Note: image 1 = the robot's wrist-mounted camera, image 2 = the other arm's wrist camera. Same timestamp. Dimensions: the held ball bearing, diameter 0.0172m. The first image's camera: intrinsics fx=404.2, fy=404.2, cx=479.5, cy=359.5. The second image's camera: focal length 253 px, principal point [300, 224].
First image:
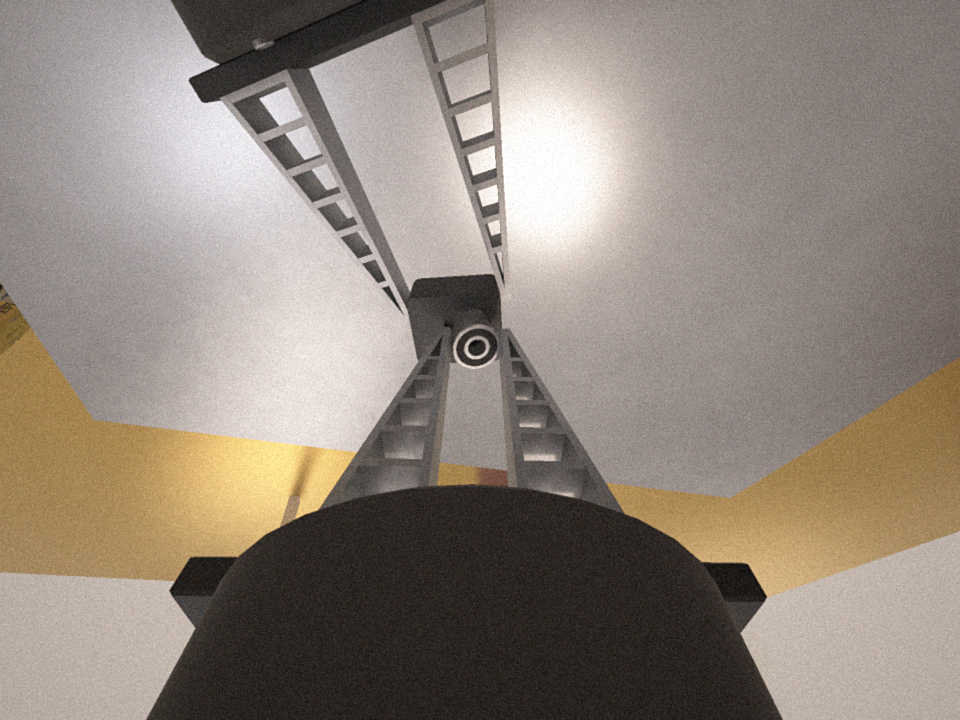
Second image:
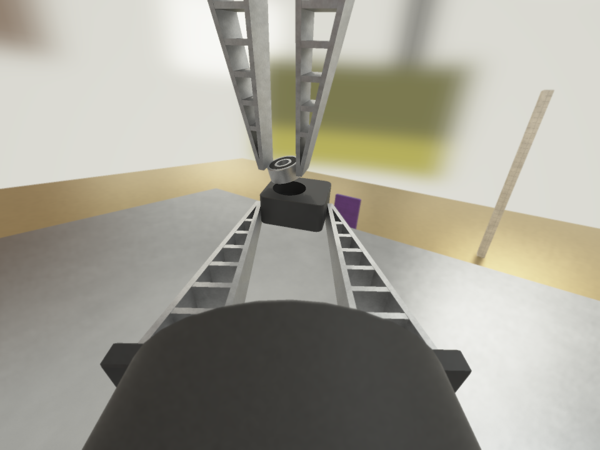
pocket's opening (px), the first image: [468, 328]
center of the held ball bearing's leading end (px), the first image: [472, 338]
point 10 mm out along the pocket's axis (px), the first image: [467, 343]
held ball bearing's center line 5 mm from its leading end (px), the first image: [475, 344]
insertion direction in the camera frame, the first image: [0.00, -0.58, 0.81]
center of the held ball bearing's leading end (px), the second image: [286, 175]
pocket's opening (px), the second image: [289, 187]
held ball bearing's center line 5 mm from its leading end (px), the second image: [284, 167]
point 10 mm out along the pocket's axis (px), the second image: [289, 170]
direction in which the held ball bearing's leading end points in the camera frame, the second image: [0.22, 0.78, 0.58]
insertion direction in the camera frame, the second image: [-0.04, 0.83, 0.56]
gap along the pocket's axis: 6.7 mm
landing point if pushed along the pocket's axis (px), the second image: [286, 187]
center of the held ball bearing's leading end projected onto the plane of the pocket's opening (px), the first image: [472, 329]
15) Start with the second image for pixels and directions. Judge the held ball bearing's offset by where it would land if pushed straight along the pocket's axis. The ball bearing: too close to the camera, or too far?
Too far
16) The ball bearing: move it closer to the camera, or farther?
Closer
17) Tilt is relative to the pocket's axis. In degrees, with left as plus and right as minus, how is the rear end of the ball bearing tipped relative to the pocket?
+15°
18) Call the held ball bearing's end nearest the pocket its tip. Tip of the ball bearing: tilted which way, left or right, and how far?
15° to the right
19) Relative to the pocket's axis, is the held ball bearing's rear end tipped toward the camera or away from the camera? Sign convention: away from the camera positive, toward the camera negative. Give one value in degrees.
-2
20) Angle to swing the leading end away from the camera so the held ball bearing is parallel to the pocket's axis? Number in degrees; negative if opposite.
-2
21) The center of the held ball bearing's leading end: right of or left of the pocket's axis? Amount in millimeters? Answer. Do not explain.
1.6 mm left
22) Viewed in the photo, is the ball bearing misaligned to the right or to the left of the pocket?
Left
